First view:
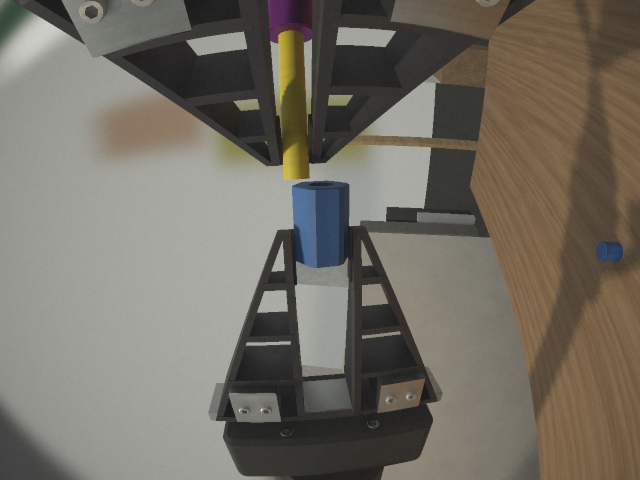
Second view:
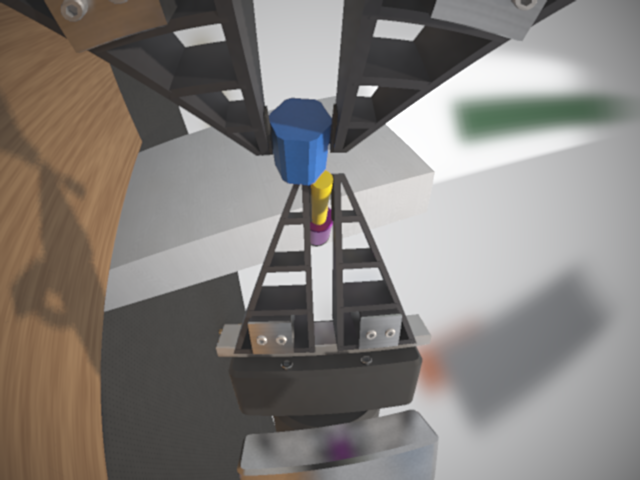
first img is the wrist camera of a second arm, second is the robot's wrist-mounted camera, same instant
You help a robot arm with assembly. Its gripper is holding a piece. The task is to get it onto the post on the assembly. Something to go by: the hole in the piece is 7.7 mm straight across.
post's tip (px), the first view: [296, 179]
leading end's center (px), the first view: [320, 184]
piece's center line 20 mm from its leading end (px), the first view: [321, 246]
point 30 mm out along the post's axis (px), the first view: [302, 278]
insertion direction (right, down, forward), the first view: [-0.05, -0.97, -0.23]
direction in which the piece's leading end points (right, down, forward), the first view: [-0.02, -0.95, -0.32]
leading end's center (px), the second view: [300, 164]
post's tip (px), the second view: [322, 179]
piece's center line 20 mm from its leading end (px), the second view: [300, 126]
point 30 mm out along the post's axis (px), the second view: [326, 130]
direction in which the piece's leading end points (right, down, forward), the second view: [-0.05, 0.32, 0.94]
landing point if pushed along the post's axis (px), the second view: [300, 167]
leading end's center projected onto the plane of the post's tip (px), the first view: [320, 177]
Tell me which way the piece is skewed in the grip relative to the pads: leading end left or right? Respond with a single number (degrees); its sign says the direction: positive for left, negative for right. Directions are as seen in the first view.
-1
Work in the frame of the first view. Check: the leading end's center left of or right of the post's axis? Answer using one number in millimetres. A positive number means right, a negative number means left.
+7
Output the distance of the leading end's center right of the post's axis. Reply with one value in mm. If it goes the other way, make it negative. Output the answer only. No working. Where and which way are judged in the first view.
+7
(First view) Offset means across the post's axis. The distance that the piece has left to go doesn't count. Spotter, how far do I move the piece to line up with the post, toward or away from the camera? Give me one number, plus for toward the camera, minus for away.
+5 mm
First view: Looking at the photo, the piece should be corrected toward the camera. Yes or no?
Yes
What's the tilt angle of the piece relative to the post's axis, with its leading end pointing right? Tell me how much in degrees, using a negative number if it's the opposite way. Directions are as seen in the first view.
+1
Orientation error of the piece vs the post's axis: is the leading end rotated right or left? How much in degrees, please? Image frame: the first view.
right, 1 degree
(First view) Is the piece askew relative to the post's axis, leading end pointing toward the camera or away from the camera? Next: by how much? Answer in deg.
toward, 6 degrees
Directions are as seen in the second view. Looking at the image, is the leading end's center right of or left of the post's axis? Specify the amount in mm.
left, 7 mm
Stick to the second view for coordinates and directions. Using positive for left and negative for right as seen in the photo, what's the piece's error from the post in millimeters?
+7 mm
